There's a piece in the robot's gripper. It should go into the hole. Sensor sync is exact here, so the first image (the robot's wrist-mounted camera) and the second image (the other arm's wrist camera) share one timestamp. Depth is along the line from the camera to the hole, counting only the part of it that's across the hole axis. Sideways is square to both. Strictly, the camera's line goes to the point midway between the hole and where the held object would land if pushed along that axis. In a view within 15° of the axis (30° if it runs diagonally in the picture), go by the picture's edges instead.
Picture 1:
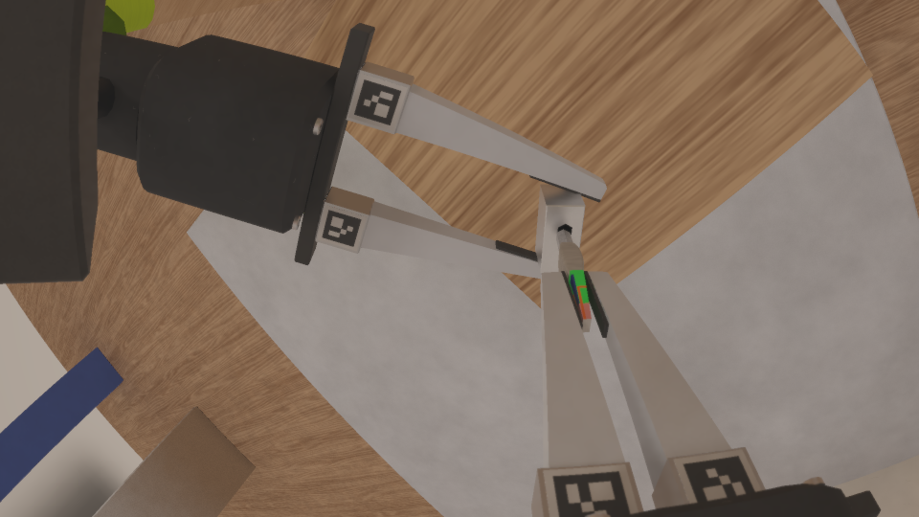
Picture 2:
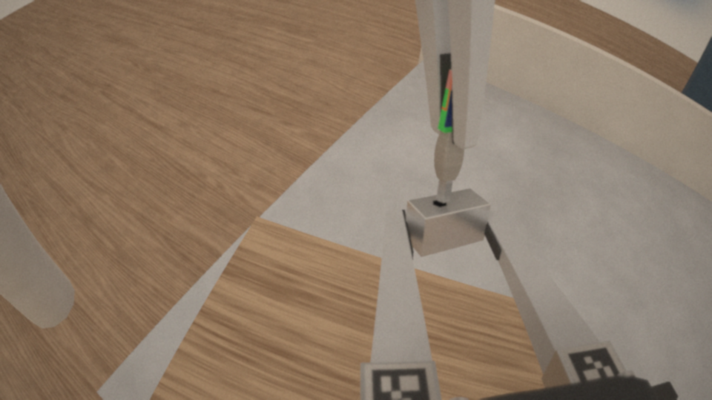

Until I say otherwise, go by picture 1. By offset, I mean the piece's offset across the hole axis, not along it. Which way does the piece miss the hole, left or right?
left
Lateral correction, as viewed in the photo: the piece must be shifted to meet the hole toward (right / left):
Right
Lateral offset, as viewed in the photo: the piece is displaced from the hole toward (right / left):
Left
